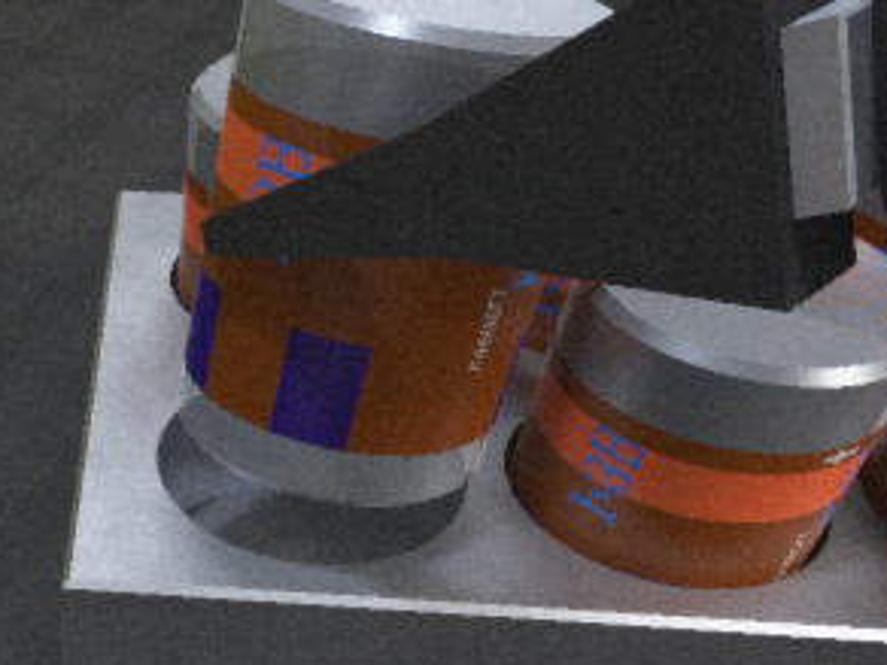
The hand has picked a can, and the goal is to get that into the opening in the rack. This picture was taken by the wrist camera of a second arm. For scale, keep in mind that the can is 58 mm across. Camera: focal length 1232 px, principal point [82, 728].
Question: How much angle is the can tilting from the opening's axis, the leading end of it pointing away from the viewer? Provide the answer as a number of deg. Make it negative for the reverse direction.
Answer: -9
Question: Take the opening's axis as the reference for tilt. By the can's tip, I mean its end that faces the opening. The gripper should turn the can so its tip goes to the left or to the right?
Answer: So the tip goes to the right.
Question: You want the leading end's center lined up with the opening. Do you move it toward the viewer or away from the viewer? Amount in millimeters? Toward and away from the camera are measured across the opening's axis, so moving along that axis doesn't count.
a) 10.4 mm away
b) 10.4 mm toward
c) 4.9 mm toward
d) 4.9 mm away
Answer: d
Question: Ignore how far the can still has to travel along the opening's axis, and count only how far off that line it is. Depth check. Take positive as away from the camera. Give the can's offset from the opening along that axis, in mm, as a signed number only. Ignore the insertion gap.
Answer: -4.9
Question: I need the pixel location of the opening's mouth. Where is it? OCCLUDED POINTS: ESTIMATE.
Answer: [310, 461]
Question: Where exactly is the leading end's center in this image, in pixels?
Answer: [325, 431]
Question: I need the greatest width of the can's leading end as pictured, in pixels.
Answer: 285 px
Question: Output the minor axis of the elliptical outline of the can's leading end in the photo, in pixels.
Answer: 128 px
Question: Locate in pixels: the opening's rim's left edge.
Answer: [159, 439]
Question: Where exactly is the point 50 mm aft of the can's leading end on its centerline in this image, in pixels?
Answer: [397, 155]
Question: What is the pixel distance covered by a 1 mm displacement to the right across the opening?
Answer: 5.1
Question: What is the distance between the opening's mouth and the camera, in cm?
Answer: 25.6 cm
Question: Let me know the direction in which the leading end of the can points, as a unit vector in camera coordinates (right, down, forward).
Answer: [-0.10, 0.75, 0.66]
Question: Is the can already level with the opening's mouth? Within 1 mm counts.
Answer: No
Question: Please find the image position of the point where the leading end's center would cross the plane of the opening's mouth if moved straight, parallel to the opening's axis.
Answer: [316, 478]
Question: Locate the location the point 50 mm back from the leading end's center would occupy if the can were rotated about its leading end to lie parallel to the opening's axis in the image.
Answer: [375, 170]
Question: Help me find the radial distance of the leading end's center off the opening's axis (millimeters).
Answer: 5.2 mm
